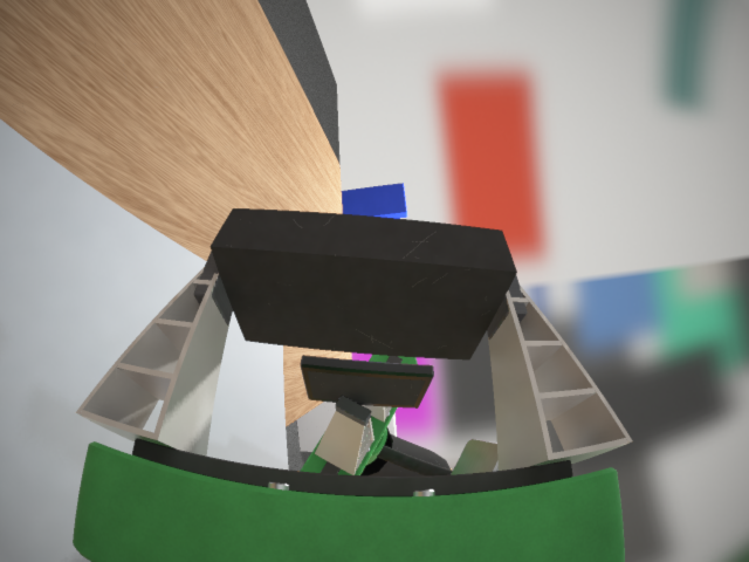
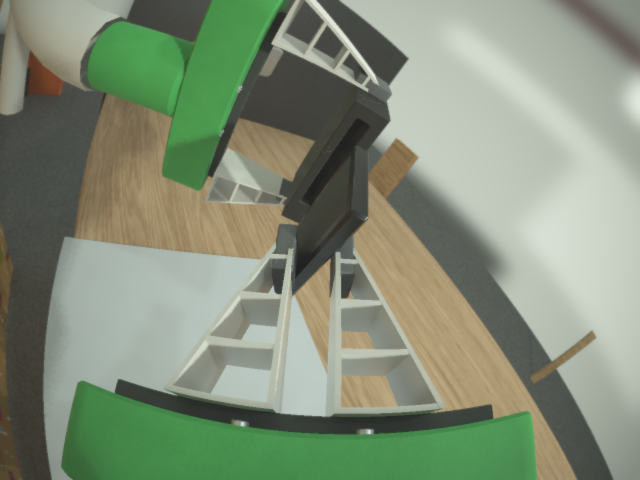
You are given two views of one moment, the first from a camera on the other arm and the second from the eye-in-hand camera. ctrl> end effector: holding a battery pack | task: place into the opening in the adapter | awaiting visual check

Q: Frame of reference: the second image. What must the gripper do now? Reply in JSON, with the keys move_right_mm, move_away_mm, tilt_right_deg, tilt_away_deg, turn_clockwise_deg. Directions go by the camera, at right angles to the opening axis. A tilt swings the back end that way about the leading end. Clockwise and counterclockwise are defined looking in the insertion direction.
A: {"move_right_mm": 0.0, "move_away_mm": 0.0, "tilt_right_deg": 0, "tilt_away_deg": 0, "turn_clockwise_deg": 0}

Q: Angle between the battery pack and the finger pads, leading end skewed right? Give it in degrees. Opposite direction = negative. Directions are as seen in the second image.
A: 5.1

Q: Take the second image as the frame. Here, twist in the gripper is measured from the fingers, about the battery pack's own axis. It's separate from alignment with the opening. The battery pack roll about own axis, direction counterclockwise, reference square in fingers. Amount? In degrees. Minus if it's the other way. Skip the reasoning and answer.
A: -24.8

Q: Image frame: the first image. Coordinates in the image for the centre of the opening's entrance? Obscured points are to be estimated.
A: (371, 335)

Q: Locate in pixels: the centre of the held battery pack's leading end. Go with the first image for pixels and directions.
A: (367, 365)

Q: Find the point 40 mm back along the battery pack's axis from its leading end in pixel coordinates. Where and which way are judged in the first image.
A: (364, 396)

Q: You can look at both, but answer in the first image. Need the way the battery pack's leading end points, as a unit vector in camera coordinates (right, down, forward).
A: [0.07, -0.69, -0.72]

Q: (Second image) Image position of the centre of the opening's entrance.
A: (331, 167)

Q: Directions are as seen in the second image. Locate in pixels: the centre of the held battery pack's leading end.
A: (325, 196)

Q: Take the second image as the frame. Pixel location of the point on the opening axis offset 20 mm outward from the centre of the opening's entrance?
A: (327, 187)

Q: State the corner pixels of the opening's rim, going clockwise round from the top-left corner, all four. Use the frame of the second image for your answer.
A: (356, 118), (370, 125), (310, 206), (299, 201)

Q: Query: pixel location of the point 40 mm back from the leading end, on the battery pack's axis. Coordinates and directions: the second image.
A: (314, 255)

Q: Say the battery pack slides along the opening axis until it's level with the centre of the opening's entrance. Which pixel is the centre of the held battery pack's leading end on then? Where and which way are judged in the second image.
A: (331, 167)

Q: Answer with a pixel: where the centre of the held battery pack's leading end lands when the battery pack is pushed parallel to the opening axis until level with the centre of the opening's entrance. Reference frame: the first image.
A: (371, 335)
